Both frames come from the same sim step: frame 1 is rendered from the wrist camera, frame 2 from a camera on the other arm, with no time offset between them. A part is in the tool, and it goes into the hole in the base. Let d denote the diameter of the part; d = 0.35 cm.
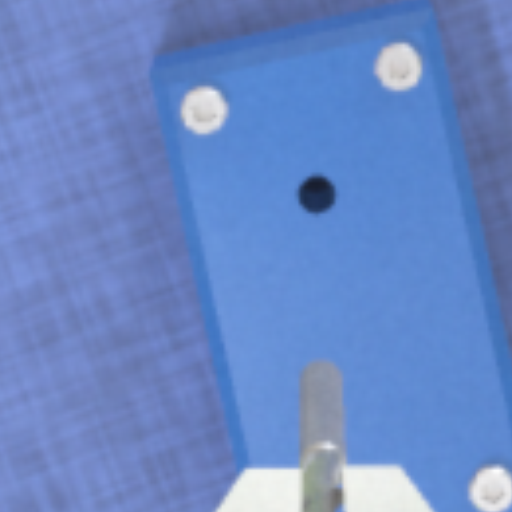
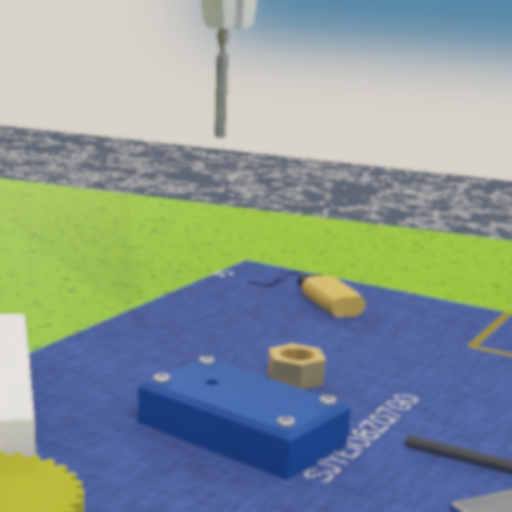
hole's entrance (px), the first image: (316, 194)
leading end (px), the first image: (321, 379)
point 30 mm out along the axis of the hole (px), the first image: (320, 250)
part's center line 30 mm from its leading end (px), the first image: (323, 496)
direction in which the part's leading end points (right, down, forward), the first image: [0.00, 0.01, 1.00]
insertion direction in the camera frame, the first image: [-0.01, 0.01, 1.00]
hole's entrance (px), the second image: (211, 382)
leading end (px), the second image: (219, 137)
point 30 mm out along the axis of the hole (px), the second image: (215, 294)
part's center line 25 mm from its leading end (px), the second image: (222, 47)
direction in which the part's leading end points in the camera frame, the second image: [-0.05, 0.90, 0.42]
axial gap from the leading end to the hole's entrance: 78.4 mm
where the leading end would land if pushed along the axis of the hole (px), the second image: (210, 382)
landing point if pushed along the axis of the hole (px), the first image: (312, 195)
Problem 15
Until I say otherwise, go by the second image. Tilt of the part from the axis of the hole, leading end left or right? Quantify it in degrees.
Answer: 0°
